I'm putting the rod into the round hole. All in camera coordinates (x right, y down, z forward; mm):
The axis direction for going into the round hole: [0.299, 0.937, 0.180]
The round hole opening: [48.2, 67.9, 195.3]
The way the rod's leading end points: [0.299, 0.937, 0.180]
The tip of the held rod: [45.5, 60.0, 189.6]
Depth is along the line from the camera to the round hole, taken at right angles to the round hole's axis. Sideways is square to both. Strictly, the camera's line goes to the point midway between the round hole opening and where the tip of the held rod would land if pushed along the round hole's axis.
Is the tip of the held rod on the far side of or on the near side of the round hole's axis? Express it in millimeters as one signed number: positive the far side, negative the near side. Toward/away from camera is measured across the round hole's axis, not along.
-4.1

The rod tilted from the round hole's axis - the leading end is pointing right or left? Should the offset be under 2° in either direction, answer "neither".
neither

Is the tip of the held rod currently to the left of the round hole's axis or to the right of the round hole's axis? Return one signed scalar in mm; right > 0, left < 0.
0.4
